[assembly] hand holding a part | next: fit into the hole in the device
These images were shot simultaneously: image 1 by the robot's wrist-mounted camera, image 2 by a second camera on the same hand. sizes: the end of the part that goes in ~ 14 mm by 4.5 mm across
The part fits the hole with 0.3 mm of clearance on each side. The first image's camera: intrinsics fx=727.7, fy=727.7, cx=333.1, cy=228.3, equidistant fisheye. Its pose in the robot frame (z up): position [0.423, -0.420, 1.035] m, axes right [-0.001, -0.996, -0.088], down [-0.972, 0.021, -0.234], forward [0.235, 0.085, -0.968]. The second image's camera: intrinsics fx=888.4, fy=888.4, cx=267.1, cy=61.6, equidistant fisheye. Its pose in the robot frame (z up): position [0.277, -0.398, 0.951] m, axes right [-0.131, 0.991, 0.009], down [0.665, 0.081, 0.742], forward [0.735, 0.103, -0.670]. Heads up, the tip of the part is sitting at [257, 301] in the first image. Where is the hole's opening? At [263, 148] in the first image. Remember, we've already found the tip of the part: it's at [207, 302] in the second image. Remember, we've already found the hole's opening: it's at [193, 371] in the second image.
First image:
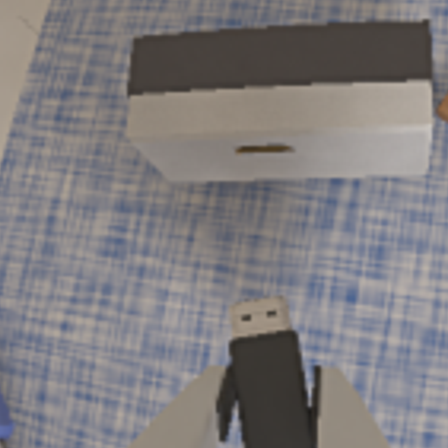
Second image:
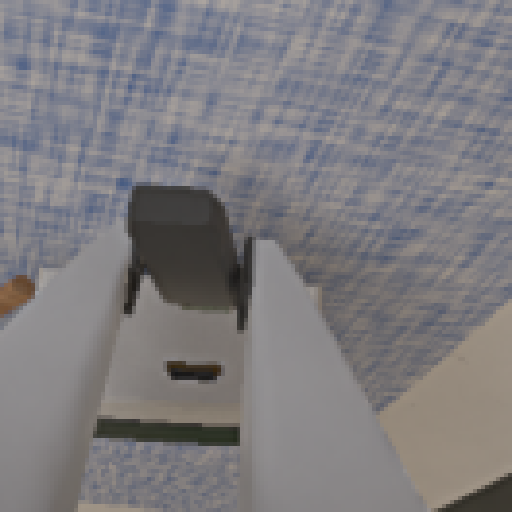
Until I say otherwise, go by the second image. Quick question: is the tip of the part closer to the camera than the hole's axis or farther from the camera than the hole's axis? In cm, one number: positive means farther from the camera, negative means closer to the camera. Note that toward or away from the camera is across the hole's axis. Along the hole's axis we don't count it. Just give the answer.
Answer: 0.07
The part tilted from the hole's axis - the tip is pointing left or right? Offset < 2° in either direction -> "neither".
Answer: right
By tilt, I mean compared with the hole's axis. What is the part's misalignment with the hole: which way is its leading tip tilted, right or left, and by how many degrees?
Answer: Right, 10 degrees
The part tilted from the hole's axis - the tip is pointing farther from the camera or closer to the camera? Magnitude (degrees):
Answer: 10° farther
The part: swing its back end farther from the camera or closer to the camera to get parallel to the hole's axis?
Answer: farther
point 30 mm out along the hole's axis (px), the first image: [260, 267]
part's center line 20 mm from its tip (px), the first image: [270, 383]
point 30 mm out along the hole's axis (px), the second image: [201, 320]
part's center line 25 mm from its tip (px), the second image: [191, 261]
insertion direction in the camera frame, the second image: [-0.13, 0.67, 0.74]
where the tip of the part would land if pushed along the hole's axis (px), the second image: [196, 369]
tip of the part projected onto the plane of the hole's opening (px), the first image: [261, 149]
